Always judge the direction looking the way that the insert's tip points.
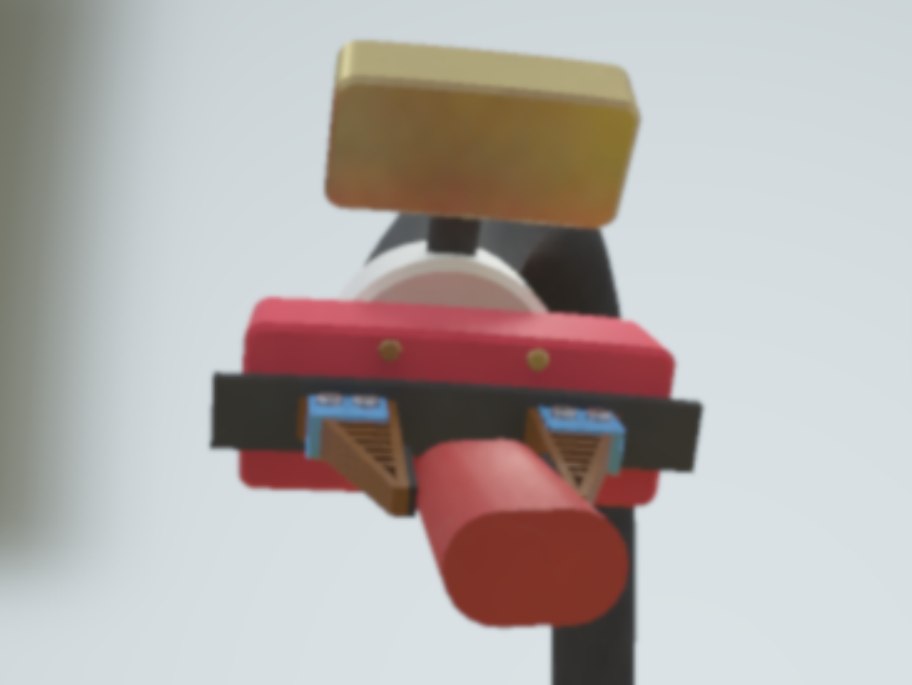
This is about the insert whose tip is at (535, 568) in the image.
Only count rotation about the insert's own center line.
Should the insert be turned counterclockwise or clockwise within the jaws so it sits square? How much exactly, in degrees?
counterclockwise, 5 deg

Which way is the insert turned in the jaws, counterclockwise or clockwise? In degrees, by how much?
clockwise, 5 deg
